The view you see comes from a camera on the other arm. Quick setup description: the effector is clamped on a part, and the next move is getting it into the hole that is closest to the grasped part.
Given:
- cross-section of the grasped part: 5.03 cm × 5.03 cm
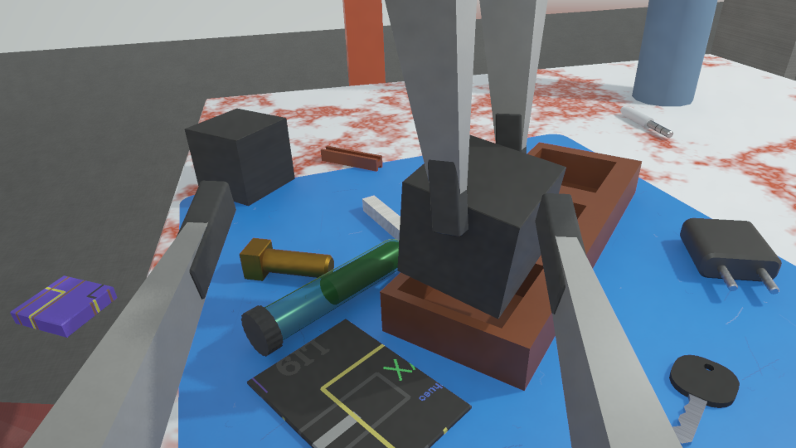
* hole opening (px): [472, 277]
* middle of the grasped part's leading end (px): [471, 262]
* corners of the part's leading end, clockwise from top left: [450, 216], [541, 253], [498, 319], [397, 271]
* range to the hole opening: 26.0 cm
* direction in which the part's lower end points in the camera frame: [-0.04, 0.78, 0.63]
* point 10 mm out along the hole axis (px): [473, 260]
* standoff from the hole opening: 10.2 mm
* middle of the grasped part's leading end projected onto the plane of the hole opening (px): [470, 279]
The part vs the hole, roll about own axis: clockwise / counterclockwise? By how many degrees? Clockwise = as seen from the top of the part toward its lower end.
0.0°
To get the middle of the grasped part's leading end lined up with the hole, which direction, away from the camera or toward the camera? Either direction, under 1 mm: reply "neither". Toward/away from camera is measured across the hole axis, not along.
away
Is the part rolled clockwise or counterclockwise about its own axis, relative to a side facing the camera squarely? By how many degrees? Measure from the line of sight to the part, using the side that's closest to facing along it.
clockwise, 20.2°
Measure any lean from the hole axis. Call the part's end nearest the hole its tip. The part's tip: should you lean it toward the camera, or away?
toward
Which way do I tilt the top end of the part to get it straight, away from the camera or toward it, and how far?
Away from the camera, 7.8 degrees
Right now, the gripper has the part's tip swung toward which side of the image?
Left
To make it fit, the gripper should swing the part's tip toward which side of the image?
Right
